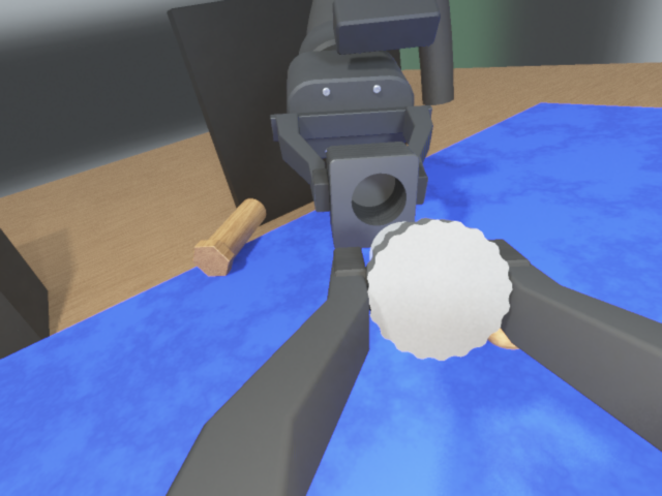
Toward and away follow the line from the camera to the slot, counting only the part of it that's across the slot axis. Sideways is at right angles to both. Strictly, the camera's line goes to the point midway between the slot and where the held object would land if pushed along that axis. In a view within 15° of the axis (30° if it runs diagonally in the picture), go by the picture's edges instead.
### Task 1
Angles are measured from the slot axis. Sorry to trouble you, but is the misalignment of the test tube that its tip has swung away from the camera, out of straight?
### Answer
Yes
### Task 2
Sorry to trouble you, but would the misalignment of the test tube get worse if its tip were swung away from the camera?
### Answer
Yes
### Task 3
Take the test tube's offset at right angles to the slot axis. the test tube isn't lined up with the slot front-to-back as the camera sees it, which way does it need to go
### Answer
forward, toward the camera
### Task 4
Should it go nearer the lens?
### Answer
Yes
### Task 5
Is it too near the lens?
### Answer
No
